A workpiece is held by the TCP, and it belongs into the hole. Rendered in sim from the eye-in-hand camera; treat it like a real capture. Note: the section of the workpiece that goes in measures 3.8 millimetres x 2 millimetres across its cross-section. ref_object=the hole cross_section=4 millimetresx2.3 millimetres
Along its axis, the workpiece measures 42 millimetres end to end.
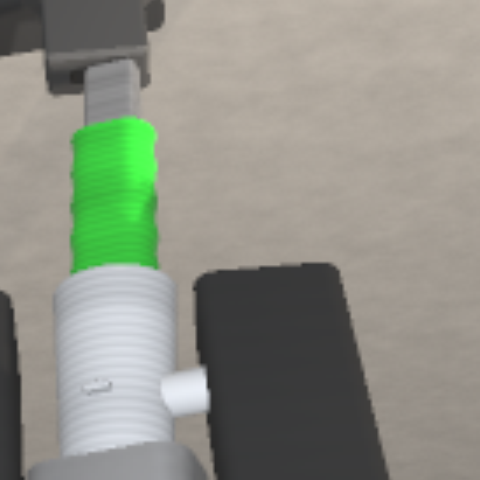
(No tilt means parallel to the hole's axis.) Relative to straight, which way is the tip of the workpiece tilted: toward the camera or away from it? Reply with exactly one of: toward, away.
away
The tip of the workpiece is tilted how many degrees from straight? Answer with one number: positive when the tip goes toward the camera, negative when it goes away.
-11°
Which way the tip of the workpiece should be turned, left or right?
It should be turned to the left.
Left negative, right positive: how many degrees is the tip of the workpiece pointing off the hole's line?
4°
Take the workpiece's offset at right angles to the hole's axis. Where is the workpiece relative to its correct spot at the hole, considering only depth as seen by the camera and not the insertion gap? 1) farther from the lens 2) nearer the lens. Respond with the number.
2
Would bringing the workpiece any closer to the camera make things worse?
Yes
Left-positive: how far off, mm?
-1.1 mm
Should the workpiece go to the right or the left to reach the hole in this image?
The left
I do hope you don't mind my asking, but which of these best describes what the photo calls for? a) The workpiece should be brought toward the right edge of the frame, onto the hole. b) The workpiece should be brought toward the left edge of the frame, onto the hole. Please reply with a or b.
b
